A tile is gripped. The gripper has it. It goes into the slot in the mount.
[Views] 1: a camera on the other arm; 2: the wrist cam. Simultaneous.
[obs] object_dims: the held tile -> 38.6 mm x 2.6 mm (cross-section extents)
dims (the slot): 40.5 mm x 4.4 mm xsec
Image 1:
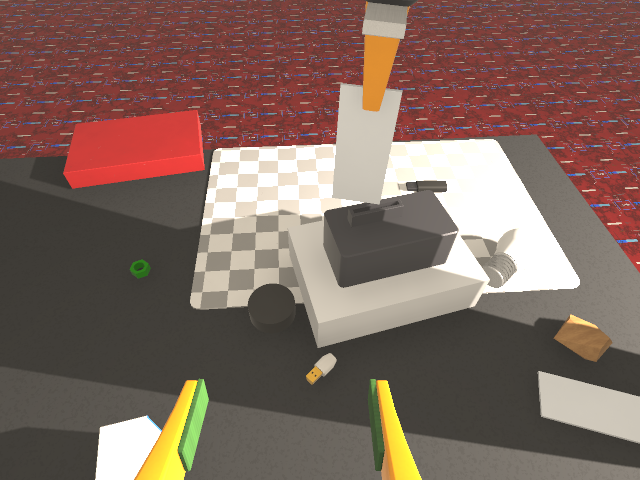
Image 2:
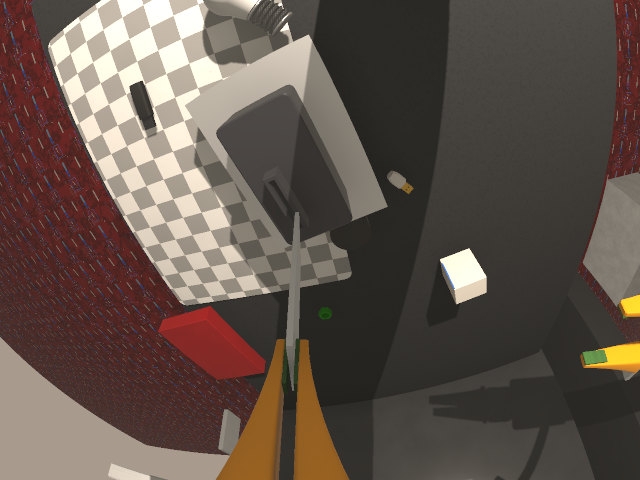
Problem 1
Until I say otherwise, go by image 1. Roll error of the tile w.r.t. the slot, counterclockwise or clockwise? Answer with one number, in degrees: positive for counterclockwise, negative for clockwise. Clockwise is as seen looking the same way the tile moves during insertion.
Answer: -26
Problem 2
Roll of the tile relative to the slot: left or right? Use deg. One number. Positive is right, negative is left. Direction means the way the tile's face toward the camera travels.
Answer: -26
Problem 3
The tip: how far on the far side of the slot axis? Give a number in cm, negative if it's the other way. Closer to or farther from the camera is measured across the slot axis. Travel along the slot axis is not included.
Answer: -0.77
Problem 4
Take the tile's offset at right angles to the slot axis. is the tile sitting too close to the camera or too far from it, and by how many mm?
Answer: too close to the camera, 7.7 mm
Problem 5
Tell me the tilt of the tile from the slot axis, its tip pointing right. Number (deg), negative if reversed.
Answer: -1
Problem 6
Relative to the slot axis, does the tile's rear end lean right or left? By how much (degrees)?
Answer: Right, 1°
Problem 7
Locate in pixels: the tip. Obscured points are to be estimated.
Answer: (355, 200)
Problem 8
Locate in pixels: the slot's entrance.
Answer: (376, 206)
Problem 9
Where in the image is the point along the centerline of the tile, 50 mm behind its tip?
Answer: (362, 150)
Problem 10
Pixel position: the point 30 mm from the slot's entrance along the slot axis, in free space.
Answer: (380, 179)
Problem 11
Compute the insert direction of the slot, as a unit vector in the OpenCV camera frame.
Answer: [-0.01, 0.65, 0.76]
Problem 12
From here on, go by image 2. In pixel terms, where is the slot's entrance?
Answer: (286, 205)
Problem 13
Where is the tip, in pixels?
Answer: (298, 237)
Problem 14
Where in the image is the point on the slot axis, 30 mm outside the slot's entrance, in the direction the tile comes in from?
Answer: (282, 231)
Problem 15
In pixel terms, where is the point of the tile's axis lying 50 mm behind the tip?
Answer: (295, 291)
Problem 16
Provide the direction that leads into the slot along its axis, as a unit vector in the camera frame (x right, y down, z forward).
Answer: [-0.02, -0.58, 0.81]
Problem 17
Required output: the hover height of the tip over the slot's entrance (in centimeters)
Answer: 1.20 cm
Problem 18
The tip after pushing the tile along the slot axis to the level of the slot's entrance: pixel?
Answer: (298, 227)
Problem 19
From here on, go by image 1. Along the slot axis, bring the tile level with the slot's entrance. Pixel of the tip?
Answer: (354, 210)
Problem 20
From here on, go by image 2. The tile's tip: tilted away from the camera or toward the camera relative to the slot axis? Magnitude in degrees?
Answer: Away, 1°
